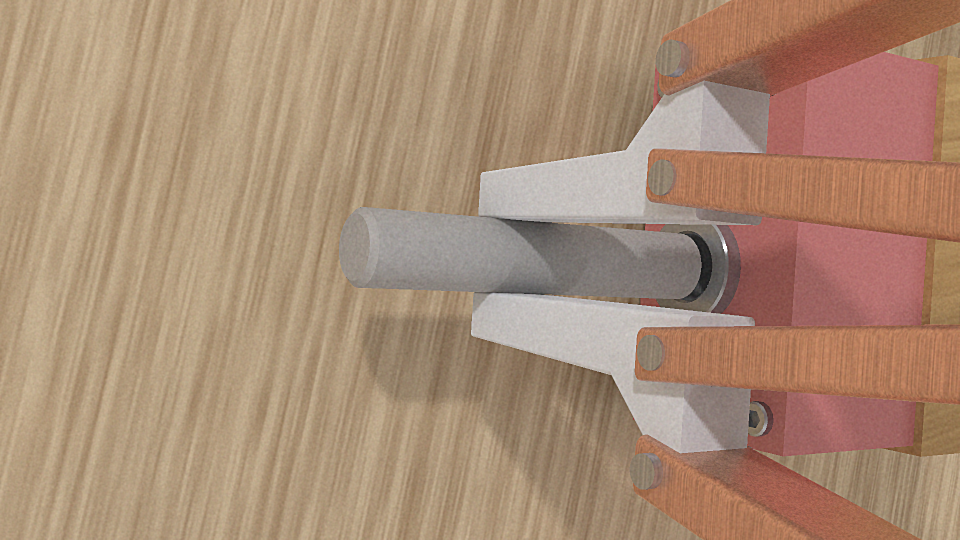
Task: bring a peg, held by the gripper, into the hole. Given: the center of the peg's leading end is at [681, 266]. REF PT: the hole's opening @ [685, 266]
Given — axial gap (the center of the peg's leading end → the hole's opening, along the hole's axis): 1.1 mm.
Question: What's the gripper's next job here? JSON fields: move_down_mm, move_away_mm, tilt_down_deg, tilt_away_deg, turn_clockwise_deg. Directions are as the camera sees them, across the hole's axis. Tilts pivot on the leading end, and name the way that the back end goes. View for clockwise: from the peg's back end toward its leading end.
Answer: {"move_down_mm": 0.0, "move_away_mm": 0.0, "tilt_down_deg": 0, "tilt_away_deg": 0, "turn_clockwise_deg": 0}

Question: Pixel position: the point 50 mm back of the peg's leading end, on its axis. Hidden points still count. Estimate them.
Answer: [450, 252]

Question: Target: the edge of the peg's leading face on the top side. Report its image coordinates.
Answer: [682, 239]

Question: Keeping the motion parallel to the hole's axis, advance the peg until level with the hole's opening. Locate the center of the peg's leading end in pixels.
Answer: [685, 266]

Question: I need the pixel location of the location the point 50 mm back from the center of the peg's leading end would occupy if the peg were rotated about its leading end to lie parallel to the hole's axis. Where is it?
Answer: [450, 252]
